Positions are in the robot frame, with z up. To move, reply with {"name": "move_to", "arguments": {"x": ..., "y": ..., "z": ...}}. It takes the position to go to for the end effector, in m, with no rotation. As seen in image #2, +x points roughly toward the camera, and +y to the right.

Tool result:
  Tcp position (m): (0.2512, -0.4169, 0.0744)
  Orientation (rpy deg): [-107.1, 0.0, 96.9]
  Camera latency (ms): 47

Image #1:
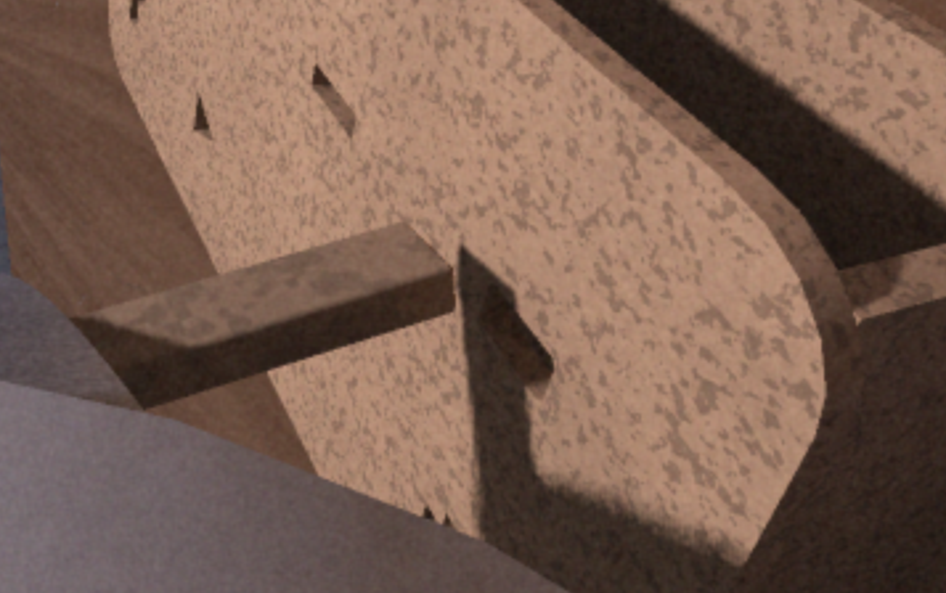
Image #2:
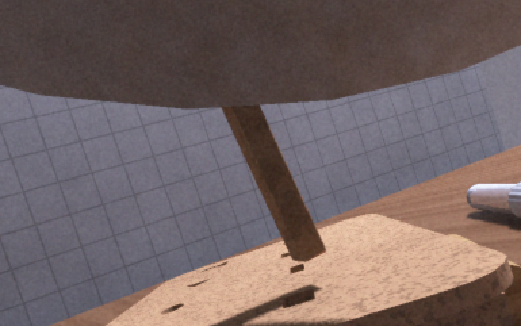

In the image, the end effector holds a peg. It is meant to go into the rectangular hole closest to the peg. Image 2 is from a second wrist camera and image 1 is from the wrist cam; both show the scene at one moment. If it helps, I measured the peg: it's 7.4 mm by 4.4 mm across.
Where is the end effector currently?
(0.2512, -0.4169, 0.0744)

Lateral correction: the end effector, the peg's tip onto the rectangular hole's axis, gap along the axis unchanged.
{"name": "move_to", "arguments": {"x": 0.2564, "y": -0.4214, "z": 0.0744}}

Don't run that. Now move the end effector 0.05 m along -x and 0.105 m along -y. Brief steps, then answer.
Now at (0.2512, -0.4169, 0.0744)
Move by (-0.0500, -0.1050, 0.0000)
x: 0.2512 - 0.0500 = 0.2012
y: -0.4169 - 0.1050 = -0.5219
z: 0.0744 + 0.0000 = 0.0744
=> {"name": "move_to", "arguments": {"x": 0.2012, "y": -0.5219, "z": 0.0744}}
